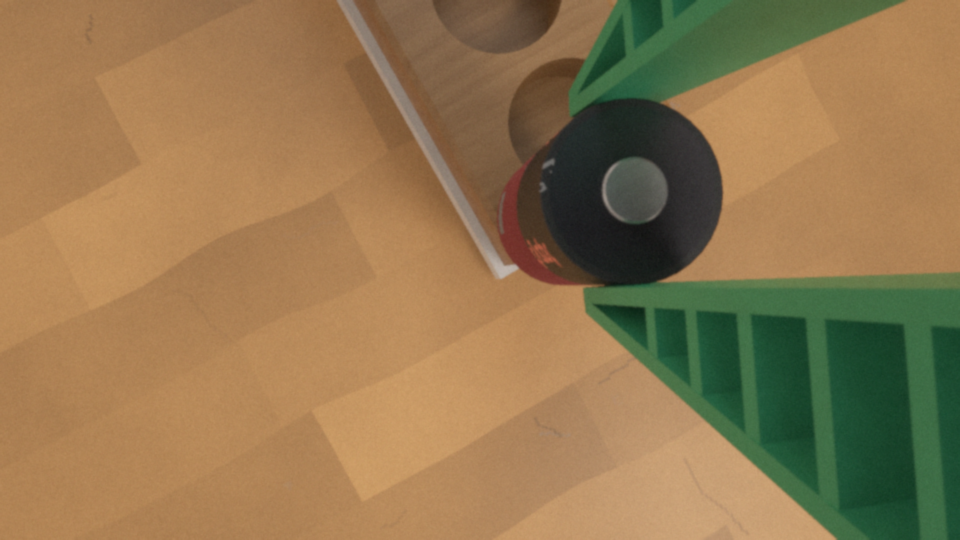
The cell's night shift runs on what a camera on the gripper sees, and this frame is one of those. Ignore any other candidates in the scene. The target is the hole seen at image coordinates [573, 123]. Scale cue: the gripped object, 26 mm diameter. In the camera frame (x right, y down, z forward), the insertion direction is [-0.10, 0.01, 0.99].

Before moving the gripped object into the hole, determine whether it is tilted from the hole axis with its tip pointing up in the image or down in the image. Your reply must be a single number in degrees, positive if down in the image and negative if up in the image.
0
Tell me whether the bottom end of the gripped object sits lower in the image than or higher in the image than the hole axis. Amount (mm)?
19.8 mm lower
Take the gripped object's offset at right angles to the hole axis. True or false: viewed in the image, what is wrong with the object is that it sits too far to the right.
False
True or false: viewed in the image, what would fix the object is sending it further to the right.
True
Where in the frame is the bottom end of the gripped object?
(562, 219)
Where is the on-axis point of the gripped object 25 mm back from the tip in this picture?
(591, 207)
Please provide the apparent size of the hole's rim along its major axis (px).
132
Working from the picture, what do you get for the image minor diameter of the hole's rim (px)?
128
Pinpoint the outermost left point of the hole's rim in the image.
(508, 122)
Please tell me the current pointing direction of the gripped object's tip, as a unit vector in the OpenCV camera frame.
[-0.10, 0.02, 0.99]
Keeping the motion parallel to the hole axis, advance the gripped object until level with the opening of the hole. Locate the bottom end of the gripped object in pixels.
(557, 221)
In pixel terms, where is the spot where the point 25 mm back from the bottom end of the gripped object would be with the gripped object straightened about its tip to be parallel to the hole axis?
(591, 208)
